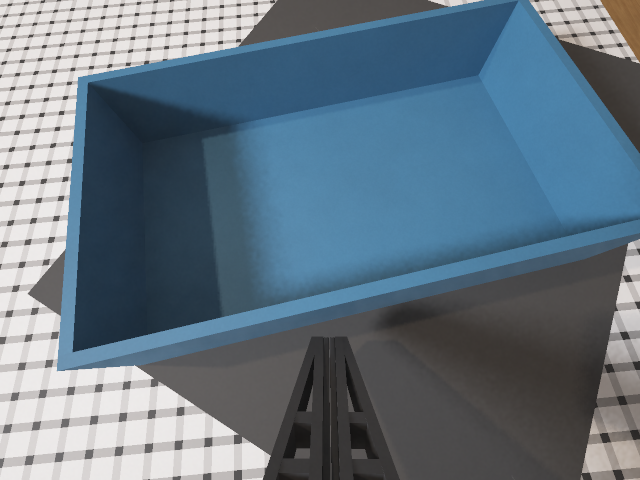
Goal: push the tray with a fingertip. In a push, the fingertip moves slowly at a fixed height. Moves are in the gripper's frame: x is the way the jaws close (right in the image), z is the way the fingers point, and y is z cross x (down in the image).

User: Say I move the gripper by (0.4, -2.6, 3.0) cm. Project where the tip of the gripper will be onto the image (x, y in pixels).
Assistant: (337, 234)

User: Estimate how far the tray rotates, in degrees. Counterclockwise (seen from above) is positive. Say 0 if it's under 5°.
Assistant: 0
